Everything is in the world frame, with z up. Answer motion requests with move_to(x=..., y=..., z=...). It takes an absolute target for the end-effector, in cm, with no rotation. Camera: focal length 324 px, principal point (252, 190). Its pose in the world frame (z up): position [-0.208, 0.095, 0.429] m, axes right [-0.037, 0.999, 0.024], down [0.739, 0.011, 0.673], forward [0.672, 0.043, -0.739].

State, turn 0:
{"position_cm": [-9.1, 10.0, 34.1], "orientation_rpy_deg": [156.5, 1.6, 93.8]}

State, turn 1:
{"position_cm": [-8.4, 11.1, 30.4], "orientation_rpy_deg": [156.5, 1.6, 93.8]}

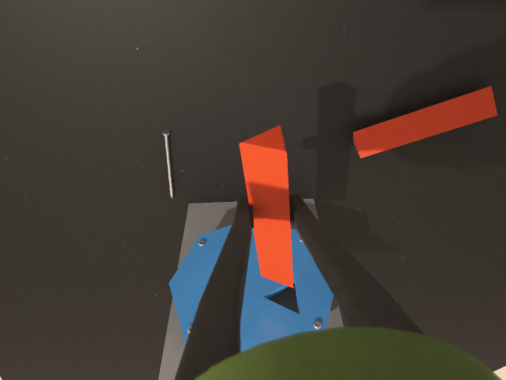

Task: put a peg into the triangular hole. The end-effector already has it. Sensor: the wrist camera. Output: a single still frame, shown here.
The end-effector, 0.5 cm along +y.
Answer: move_to(x=-8.4, y=11.6, z=30.4)
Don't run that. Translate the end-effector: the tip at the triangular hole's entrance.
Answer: move_to(x=-5.8, y=11.7, z=30.4)
